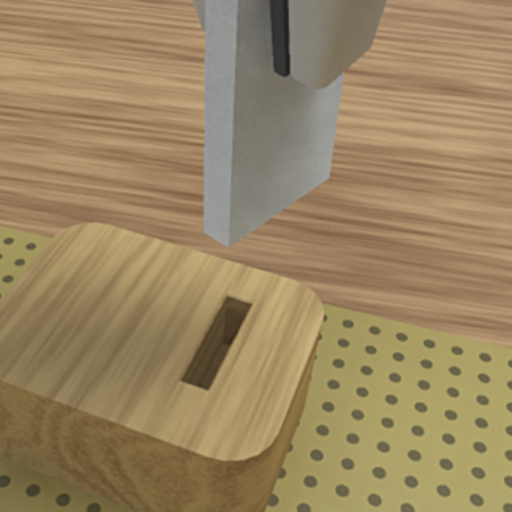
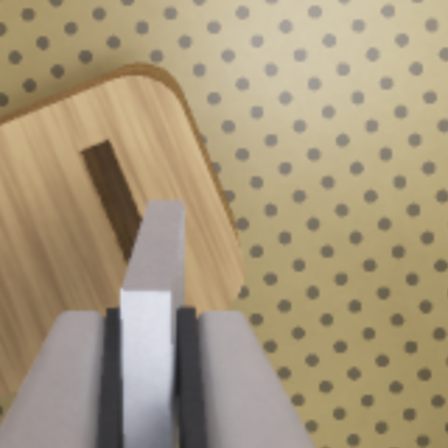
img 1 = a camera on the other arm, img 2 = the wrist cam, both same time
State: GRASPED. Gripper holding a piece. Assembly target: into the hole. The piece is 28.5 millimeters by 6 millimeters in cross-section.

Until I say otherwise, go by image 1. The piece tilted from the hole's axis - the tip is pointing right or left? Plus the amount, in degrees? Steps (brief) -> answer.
Tip at (268, 204)
20 mm back along its center line: (276, 108)
If it were straight, that would be at (280, 110)
The difference has a component of 3.8 px left
At about 6.05 px/mm, that's 3.8 / 6.05 = 0.6 mm
Its rear end leans asin(0.6 / 20) = 2° that way, so its tip points right
=> 2° right

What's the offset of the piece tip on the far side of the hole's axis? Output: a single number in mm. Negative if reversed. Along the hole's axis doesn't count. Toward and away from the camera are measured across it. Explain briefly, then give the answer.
Image 1: tip at (268, 204), hole at (218, 339)
Image 2: tip at (166, 282), hole at (119, 206)
Let g be the gap along the axis, d the offset away from image 1's camera, and s the offset to the right in image 1
s ≈ 7.7 mm
In image 1 it looks 25.3 mm out along the axis: 0.66 g + 0.75 d - 0.02 s = 25.3
In image 2 it looks 10.1 mm out along the axis: 0.24 g - 0.57 d - 0.79 s = 10.1
Solving: g = 47.9 mm, d = -8.2 mm
=> -8.2

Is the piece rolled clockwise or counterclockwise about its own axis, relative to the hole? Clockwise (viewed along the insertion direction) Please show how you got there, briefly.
Across its tip, its midline runs from (256, 197) to (281, 211)
Matched to the hole, that would run from (253, 201) to (284, 208)
So it's rolled about 22° clockwise
=> Clockwise

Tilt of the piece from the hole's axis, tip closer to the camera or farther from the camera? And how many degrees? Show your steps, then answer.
Tip at (268, 204)
20 mm back along its center line: (276, 108)
If it were straight, that would be at (280, 110)
The difference has a component of 1.2 px farther from the camera
At about 3.24 px/mm, that's 1.2 / 3.24 = 0.4 mm
Its rear end leans asin(0.4 / 20) = 1° that way, so its tip points closer to the camera
=> 1° closer
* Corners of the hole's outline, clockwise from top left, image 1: (226, 294), (252, 302), (208, 389), (180, 379)
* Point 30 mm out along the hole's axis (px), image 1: (225, 244)
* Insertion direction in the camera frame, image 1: [-0.03, 0.71, 0.70]
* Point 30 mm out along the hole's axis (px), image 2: (109, 243)
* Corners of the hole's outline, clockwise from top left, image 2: (80, 151), (108, 140), (158, 260), (130, 271)
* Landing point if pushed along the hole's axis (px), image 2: (170, 214)
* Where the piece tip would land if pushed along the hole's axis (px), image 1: (248, 369)
